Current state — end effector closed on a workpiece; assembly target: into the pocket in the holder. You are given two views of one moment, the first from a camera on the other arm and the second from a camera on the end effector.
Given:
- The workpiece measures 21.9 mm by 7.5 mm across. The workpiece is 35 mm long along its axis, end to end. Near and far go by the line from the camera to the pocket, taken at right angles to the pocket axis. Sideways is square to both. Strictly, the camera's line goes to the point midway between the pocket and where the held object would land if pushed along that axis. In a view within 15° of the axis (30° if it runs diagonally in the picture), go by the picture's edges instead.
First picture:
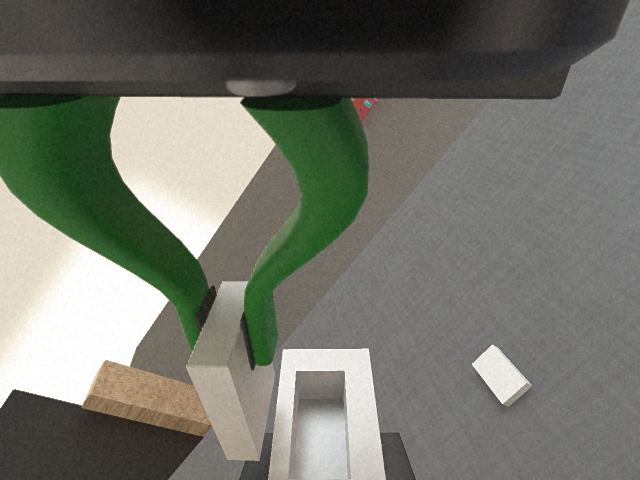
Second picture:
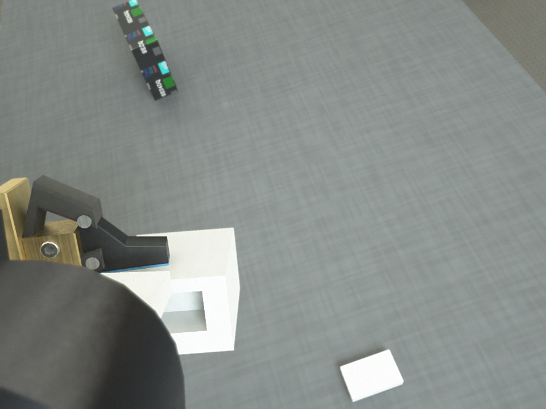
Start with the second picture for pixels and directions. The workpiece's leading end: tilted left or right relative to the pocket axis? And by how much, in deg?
right, 1 degree
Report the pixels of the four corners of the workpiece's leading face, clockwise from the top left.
[99, 272], [169, 270], [171, 292], [101, 295]
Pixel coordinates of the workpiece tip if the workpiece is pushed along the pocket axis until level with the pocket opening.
[142, 270]
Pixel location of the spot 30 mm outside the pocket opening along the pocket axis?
[139, 368]
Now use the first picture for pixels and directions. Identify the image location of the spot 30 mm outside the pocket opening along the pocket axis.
[317, 349]
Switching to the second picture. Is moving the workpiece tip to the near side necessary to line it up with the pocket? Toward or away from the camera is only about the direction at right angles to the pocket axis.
no
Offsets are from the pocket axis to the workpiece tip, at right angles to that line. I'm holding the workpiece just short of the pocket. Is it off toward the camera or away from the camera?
It's off toward the camera.
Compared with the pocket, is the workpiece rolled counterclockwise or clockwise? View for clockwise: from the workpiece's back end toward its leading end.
clockwise
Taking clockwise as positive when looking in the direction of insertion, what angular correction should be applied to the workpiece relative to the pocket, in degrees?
-3°
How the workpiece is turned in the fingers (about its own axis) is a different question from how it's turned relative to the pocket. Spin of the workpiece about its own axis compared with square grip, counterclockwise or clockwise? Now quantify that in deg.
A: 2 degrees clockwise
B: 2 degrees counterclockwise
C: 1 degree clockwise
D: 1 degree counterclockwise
B
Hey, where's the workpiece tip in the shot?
[135, 282]
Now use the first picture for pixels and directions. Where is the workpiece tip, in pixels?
[253, 413]
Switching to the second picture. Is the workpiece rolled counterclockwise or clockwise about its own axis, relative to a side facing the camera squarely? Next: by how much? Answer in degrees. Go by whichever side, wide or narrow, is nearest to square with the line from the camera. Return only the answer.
counterclockwise, 35 degrees
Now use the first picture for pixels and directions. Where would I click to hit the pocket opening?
[319, 418]
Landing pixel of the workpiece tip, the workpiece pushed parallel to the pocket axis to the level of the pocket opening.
[258, 432]
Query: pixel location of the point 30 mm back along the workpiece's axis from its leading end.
[229, 335]
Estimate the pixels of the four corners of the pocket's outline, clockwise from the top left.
[295, 371], [344, 370], [350, 479], [288, 479]
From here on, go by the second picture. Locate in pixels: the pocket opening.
[161, 314]
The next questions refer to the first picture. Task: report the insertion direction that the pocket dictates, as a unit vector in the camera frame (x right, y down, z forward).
[0.01, 0.82, 0.57]
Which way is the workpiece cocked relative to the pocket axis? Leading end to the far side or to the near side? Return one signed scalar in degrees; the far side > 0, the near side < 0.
0
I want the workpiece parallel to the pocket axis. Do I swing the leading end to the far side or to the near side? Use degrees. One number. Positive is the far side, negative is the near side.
0
